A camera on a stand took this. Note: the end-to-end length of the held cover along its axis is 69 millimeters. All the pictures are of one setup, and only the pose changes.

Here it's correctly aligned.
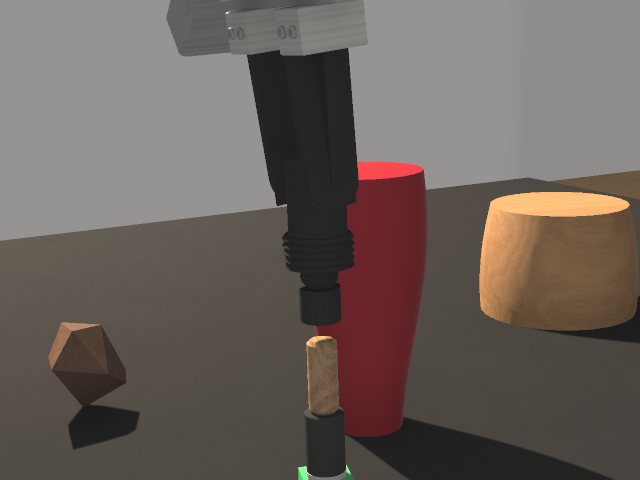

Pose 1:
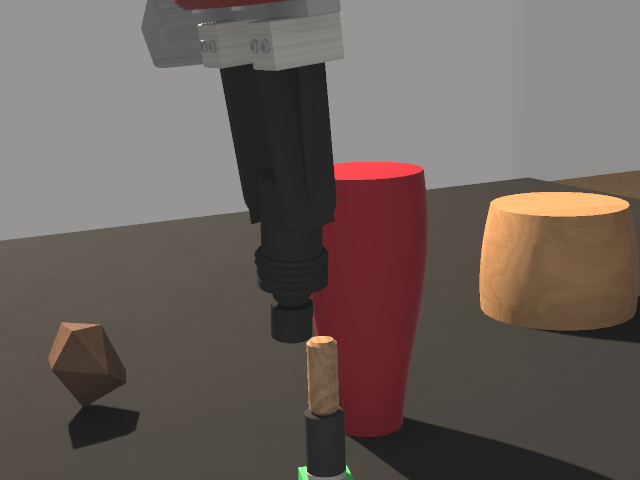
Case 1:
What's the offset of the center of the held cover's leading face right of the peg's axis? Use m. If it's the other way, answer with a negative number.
-0.0124
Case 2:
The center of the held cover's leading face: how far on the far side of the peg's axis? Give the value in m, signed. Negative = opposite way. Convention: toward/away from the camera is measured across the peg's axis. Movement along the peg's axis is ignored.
-0.0062
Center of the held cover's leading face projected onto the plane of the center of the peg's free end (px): (292, 345)

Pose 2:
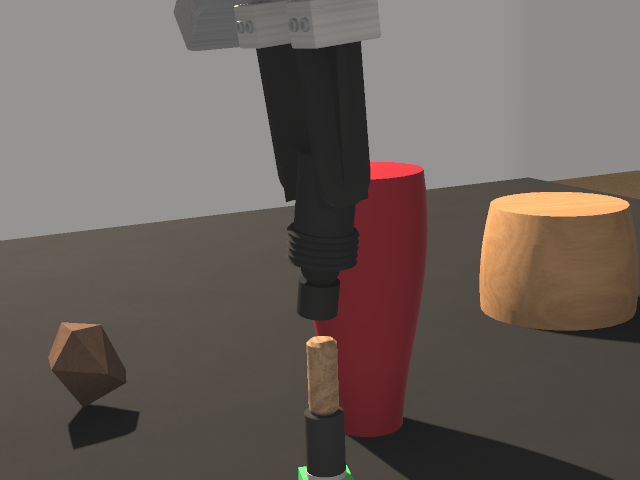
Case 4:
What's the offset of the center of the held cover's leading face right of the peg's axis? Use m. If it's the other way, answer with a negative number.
-0.0015
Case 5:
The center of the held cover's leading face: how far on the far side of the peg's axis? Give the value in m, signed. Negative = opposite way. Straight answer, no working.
0.0006
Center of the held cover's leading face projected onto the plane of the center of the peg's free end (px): (317, 339)

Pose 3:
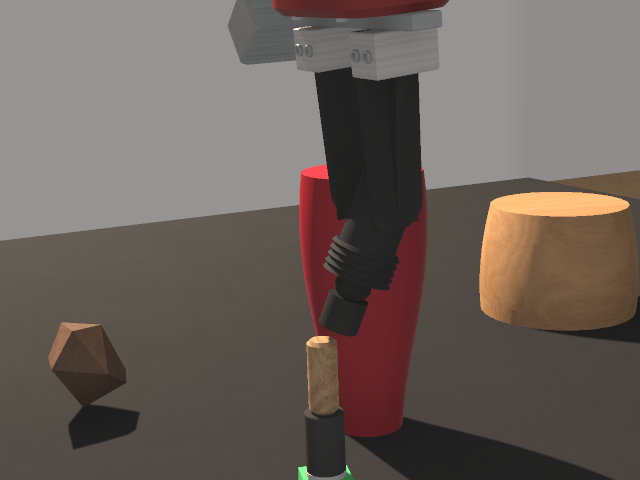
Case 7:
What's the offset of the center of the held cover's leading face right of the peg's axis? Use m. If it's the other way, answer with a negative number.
0.0070
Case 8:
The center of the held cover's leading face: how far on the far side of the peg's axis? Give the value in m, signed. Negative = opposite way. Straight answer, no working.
0.0047
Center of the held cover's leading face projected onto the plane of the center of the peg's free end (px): (337, 335)

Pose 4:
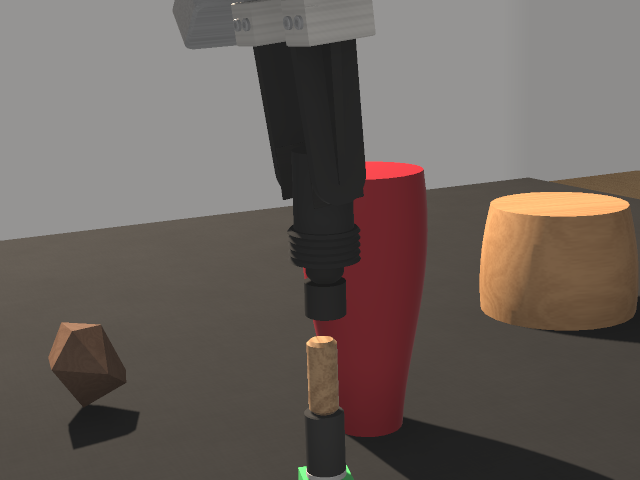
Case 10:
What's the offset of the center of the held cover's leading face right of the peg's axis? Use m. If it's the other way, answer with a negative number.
0.0021
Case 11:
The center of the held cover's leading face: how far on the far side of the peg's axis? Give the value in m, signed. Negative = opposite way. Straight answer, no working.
-0.0032
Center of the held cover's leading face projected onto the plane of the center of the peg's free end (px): (326, 341)

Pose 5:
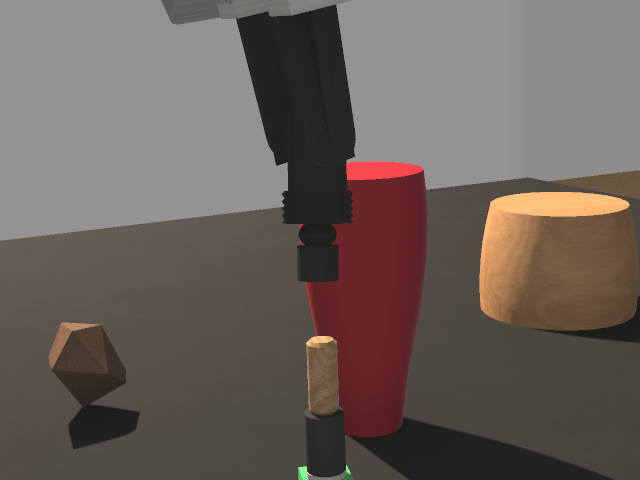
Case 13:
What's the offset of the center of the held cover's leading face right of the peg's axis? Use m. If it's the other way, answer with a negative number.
-0.0006
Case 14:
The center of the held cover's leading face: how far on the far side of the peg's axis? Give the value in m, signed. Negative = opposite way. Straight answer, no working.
0.0017
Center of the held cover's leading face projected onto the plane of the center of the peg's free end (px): (320, 338)

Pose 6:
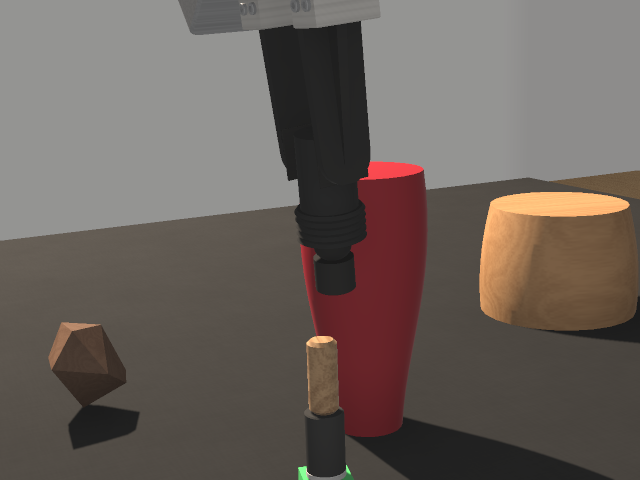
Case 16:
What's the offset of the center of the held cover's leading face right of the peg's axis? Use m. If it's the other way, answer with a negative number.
0.0069
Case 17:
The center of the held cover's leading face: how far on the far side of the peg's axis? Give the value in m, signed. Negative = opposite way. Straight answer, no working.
0.0133
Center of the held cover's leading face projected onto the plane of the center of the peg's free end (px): (337, 329)
